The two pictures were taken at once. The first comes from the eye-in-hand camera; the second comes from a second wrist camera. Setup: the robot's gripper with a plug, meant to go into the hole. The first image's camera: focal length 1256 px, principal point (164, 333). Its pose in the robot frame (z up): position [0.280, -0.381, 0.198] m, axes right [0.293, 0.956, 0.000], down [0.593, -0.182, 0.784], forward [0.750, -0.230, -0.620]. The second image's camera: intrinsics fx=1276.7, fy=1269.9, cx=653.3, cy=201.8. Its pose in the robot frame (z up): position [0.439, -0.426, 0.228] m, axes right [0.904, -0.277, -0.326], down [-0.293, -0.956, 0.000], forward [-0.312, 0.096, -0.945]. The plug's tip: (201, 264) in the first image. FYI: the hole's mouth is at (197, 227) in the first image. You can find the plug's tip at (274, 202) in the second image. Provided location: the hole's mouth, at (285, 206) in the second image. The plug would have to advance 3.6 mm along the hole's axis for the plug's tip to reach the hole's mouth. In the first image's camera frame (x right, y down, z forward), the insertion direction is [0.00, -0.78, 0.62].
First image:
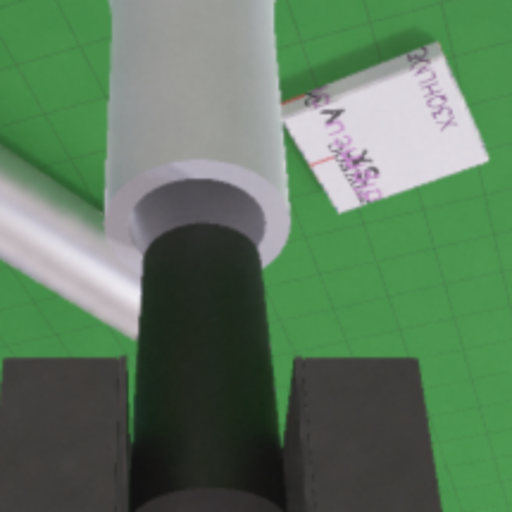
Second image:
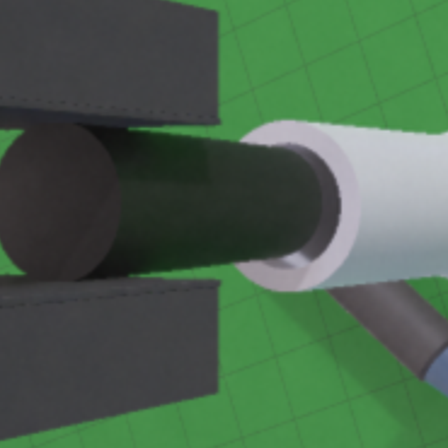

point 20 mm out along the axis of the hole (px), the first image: (200, 399)
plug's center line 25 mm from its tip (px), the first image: (207, 494)
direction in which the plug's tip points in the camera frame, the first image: [0.00, -0.78, 0.62]
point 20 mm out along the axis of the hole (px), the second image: (149, 206)
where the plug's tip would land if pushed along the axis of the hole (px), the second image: (295, 202)
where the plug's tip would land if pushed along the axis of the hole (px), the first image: (200, 235)
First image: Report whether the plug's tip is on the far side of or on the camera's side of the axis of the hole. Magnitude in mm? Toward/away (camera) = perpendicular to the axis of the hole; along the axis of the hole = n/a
far side, 1.2 mm
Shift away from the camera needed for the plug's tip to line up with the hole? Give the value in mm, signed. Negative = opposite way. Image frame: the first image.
-1.2
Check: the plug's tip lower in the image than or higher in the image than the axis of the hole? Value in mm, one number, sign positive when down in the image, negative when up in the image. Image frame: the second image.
-0.4
